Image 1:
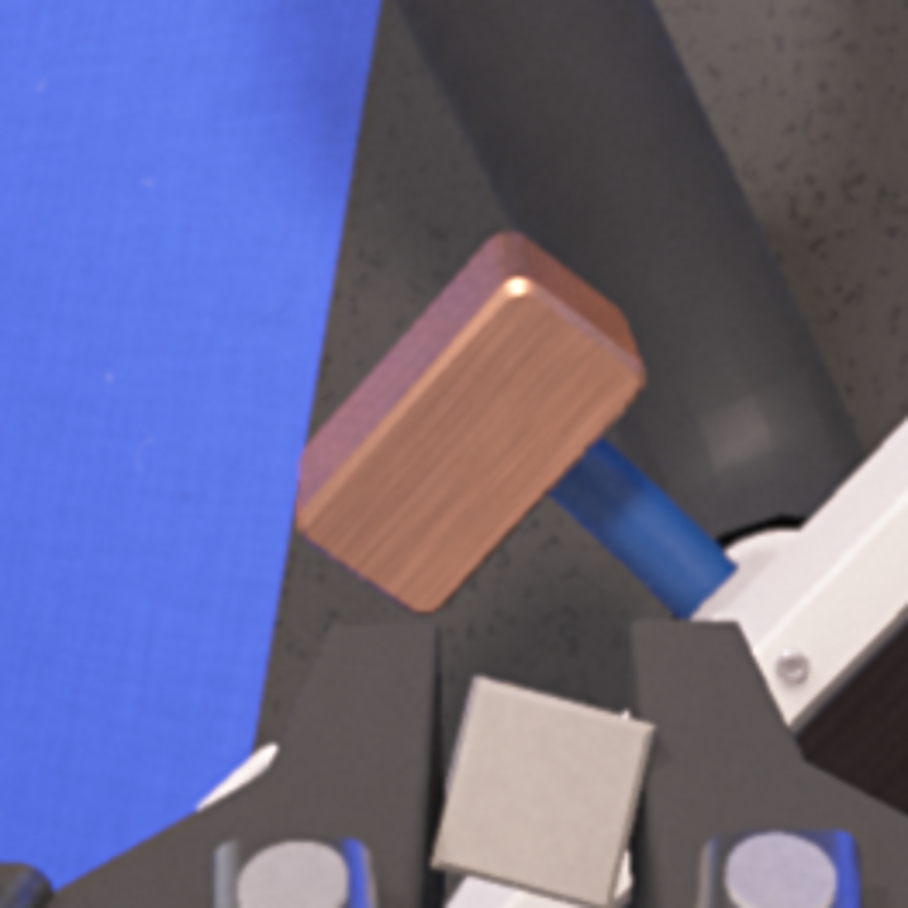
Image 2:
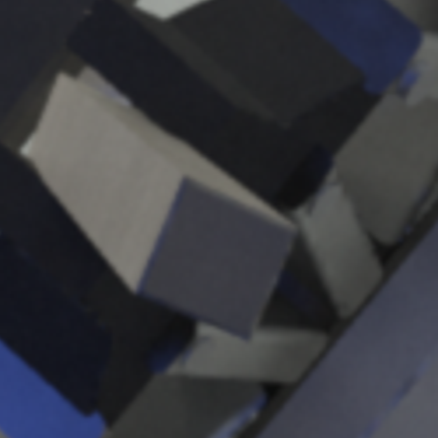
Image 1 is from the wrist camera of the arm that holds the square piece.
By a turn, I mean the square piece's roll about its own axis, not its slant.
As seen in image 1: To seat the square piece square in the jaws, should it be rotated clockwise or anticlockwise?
anticlockwise
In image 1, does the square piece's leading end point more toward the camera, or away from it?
away
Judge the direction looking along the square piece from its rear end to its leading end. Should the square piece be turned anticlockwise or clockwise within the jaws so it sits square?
anticlockwise
